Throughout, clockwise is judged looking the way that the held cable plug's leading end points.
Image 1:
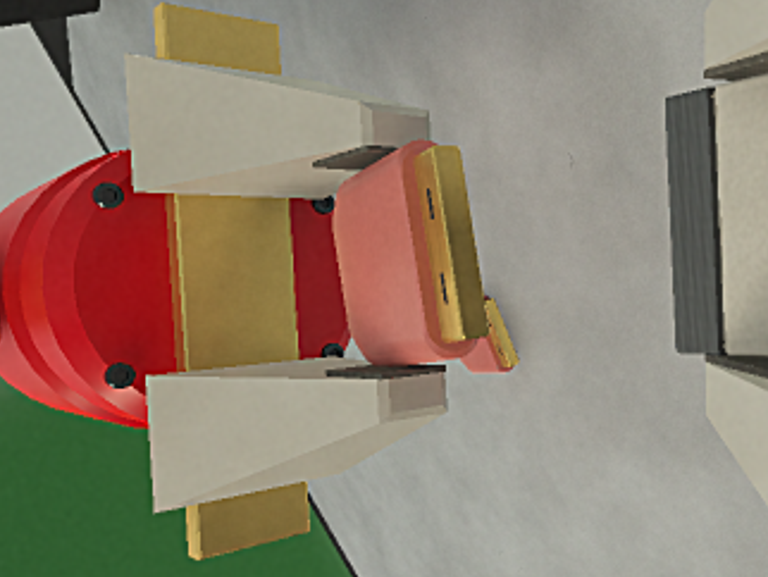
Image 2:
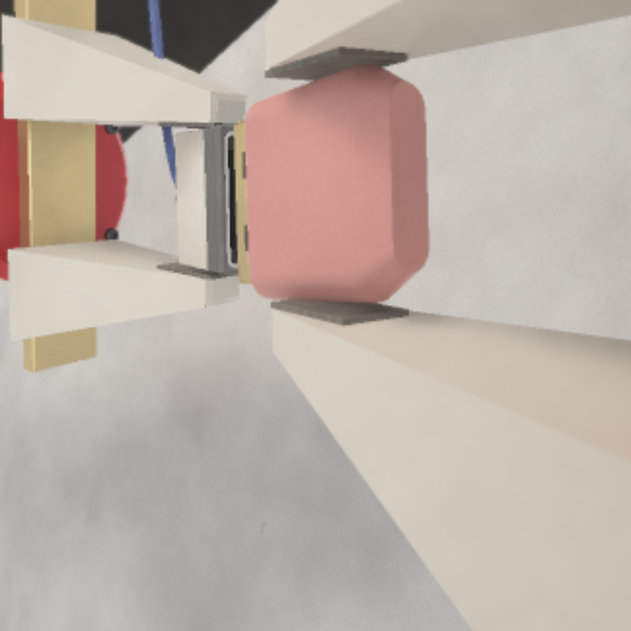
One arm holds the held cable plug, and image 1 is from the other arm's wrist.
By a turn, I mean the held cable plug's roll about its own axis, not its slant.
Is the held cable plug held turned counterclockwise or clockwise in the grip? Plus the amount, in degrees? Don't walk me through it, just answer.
4° clockwise
